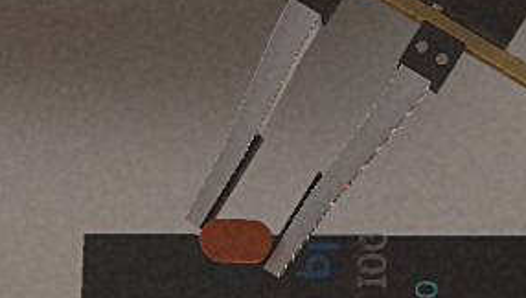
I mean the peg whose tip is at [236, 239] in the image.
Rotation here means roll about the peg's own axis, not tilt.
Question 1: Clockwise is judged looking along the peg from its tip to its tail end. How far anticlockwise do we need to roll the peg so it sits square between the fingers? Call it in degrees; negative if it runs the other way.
-29.9
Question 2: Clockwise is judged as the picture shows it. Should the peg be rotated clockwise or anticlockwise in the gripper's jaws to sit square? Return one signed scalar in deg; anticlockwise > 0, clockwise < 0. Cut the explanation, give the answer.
-29.9
